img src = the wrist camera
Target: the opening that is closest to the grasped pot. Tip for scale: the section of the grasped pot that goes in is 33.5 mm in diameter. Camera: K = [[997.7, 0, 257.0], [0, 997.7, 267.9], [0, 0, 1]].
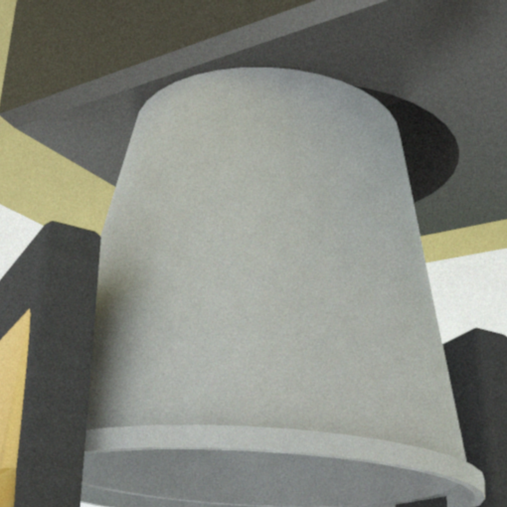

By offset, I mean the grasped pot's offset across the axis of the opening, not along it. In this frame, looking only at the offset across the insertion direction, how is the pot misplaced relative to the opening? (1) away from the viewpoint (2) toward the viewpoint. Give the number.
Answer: 2
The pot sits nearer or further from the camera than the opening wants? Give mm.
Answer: Nearer, 5.6 mm.
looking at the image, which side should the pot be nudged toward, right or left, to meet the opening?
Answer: right
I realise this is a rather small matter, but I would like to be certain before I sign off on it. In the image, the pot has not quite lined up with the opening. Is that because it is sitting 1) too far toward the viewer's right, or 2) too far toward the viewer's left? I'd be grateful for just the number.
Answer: 2
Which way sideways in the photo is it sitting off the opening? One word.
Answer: left
